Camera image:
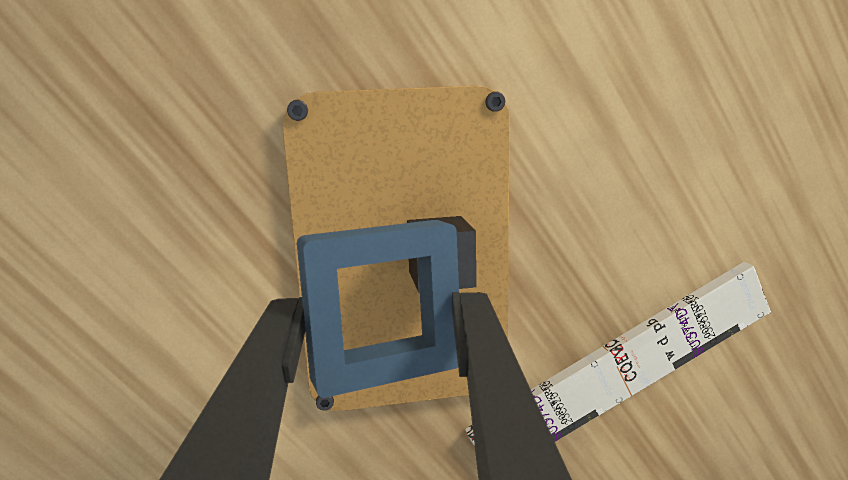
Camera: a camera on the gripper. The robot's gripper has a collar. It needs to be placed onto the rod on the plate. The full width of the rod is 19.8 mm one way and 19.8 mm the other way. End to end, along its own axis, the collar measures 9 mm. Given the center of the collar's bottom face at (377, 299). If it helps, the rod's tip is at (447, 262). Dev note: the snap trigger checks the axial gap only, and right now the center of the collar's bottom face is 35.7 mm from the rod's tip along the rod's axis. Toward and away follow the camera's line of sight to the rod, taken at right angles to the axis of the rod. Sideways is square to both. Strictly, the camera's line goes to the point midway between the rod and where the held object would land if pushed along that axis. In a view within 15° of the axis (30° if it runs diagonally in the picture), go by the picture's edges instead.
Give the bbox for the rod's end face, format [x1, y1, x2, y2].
[416, 230, 476, 292]
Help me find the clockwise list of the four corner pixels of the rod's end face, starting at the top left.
(416, 235), (475, 230), (476, 287), (418, 292)
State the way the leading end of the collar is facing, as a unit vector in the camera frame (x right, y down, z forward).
[-0.38, -0.16, 0.91]
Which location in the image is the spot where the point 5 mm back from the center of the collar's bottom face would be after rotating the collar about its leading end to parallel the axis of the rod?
(378, 307)
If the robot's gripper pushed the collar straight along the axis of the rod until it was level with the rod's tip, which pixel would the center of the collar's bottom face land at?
(366, 258)
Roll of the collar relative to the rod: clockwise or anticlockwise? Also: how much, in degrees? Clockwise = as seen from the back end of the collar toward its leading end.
0 deg
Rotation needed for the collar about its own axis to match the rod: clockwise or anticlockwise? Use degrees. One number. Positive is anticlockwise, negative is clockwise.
0
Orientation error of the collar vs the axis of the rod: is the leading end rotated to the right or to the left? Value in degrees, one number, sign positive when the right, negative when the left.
-14
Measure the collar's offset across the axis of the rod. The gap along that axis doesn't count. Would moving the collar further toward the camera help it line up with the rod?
No
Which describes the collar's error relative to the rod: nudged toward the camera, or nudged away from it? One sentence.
It's nudged toward the camera.
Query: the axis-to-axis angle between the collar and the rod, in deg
14 deg
